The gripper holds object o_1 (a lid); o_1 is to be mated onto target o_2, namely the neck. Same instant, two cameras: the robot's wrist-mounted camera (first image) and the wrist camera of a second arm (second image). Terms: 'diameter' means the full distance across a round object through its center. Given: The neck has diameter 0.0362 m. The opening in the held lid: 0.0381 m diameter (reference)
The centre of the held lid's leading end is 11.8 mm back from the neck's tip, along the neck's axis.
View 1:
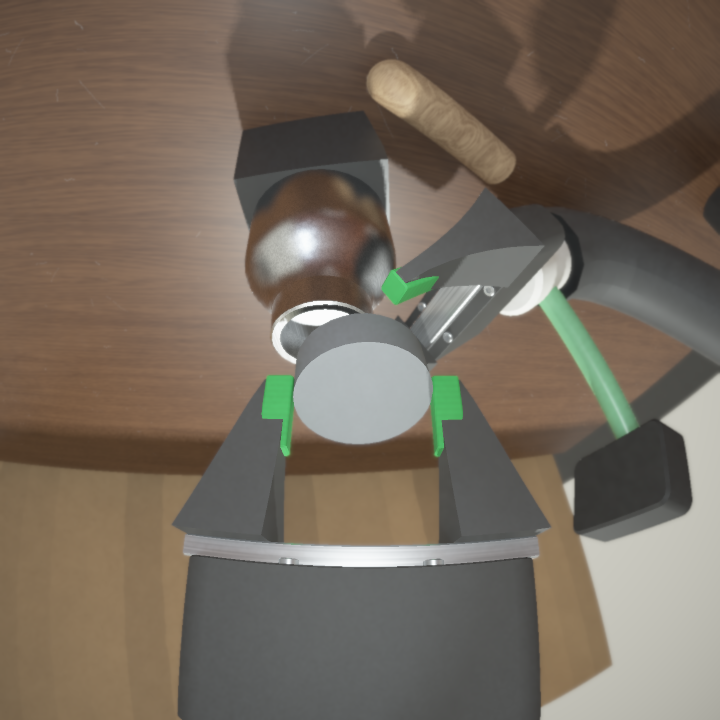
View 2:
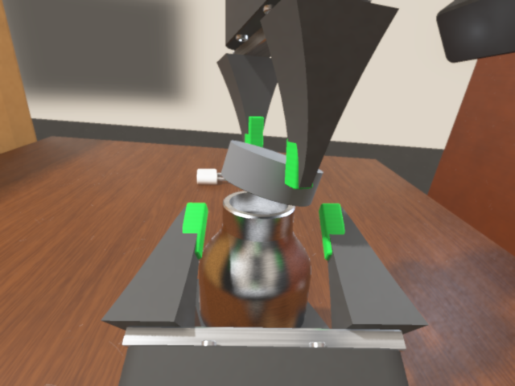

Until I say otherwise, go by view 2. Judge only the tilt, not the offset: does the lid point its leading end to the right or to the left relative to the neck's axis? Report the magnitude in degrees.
left, 15 degrees

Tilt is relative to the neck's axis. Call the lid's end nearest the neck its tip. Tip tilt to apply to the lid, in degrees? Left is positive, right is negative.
-15°

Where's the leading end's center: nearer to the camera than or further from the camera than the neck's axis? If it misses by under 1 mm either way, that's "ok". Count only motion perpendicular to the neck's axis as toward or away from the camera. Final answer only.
nearer

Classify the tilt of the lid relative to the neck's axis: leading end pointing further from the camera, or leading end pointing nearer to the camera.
nearer
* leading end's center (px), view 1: [360, 367]
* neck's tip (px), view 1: [323, 339]
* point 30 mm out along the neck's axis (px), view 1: [327, 418]
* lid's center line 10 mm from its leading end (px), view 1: [362, 388]
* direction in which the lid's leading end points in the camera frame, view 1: [-0.06, -0.62, 0.78]
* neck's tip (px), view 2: [259, 202]
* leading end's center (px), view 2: [266, 187]
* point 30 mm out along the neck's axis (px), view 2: [262, 142]
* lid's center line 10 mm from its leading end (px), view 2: [273, 166]
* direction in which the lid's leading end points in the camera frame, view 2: [-0.31, 0.92, 0.23]
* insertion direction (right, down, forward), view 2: [-0.05, 0.94, 0.34]
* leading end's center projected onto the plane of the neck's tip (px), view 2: [264, 211]
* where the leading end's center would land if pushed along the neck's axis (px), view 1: [357, 339]

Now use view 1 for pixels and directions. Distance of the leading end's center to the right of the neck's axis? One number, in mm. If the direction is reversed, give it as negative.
11.5

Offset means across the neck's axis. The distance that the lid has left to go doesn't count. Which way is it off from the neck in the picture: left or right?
Right
